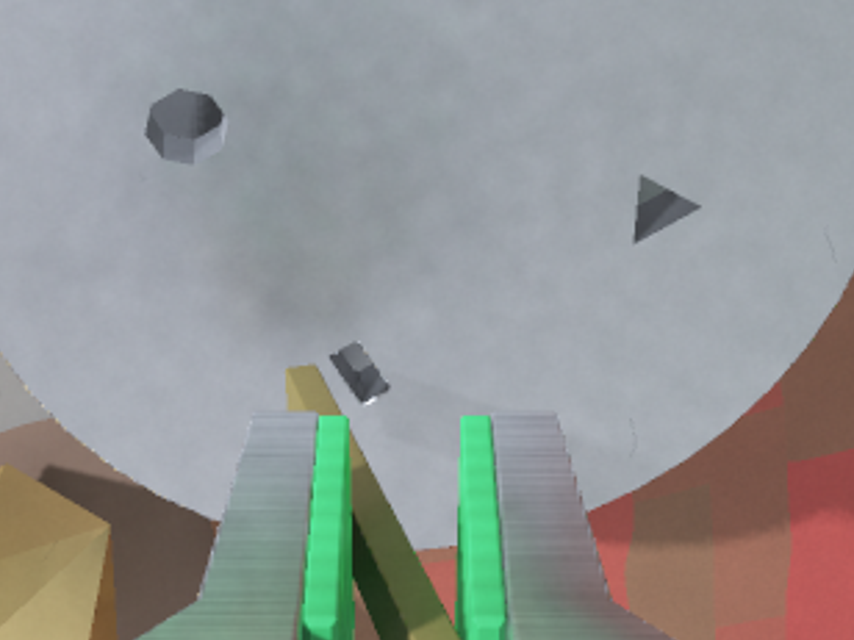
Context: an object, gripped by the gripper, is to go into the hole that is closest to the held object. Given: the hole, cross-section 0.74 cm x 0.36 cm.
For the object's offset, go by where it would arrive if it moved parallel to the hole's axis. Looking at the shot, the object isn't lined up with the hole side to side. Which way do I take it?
Right
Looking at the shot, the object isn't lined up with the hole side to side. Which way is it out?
Left
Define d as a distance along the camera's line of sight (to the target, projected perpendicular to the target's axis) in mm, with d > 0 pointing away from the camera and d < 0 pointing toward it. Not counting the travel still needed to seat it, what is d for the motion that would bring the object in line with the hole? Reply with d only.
3
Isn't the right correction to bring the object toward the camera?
No
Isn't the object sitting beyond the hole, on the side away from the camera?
No
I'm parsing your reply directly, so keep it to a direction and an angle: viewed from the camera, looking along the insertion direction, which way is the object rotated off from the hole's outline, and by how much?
clockwise 29°
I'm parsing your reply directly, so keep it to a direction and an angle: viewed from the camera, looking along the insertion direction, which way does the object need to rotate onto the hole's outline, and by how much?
counterclockwise 29°
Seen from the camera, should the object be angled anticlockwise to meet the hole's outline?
Yes
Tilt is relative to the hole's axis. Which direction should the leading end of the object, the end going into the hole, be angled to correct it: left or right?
right
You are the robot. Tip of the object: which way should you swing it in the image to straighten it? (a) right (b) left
a
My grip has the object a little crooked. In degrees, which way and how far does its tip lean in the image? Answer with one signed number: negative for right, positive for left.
9°
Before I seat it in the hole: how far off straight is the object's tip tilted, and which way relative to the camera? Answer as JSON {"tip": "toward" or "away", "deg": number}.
{"tip": "away", "deg": 7}
